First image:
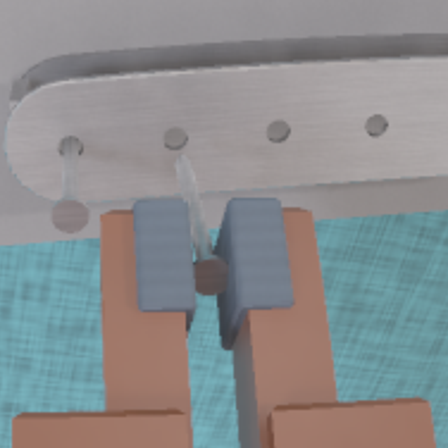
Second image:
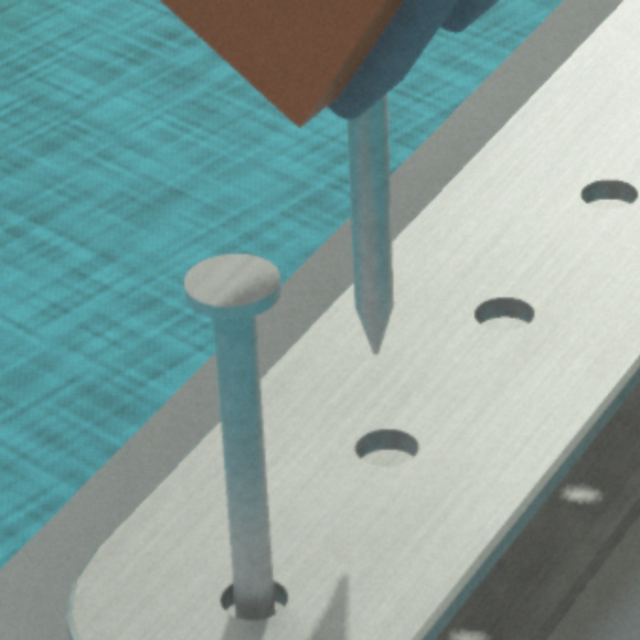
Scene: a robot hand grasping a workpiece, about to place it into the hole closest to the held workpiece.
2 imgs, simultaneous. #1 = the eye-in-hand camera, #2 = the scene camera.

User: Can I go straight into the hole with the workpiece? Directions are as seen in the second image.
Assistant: Yes. It's lined up and straight, so guide it straight in.
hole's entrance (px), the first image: (175, 139)
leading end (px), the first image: (180, 154)
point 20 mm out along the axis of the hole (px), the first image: (188, 190)
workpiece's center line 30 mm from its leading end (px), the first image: (202, 244)
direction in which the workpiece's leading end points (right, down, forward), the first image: [0.01, -0.53, 0.85]
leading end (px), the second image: (375, 353)
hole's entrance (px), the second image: (386, 447)
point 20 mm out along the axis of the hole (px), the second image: (379, 208)
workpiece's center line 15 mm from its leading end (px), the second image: (369, 168)
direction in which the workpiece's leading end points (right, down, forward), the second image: [0.07, 0.78, 0.62]
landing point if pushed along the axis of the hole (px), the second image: (379, 444)
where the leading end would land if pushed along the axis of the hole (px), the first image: (175, 135)
